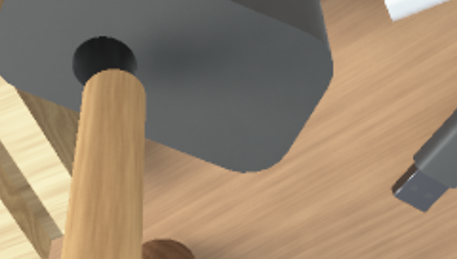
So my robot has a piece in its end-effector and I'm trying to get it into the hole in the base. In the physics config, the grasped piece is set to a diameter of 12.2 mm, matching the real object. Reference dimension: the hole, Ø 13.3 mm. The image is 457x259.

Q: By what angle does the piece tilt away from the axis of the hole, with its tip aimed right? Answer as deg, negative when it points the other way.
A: -2

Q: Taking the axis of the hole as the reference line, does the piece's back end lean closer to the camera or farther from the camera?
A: closer

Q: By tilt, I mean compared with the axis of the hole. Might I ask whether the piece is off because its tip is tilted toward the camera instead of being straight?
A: No

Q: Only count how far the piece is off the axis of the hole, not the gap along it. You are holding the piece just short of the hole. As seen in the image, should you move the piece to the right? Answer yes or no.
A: No

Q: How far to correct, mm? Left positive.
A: 3.0 mm
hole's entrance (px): (104, 65)
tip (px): (114, 97)
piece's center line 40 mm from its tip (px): (104, 221)
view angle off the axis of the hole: 30 degrees
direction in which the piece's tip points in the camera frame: [0.02, -0.52, 0.85]
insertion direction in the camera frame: [0.06, -0.55, 0.84]
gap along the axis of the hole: 11.6 mm
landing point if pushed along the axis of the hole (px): (118, 67)
